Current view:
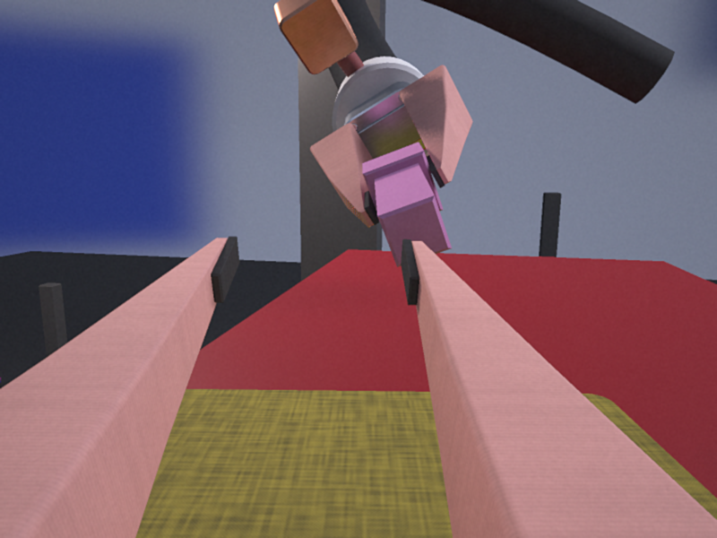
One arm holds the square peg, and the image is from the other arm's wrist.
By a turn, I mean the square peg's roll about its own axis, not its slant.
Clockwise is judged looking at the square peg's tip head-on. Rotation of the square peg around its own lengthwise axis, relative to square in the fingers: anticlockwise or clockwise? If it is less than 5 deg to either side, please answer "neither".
clockwise
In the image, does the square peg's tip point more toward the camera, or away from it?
toward
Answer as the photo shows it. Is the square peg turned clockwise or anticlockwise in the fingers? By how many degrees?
clockwise, 10 deg
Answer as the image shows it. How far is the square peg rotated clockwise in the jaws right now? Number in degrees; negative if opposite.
10
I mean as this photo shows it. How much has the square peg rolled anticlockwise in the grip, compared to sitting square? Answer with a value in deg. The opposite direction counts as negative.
-10
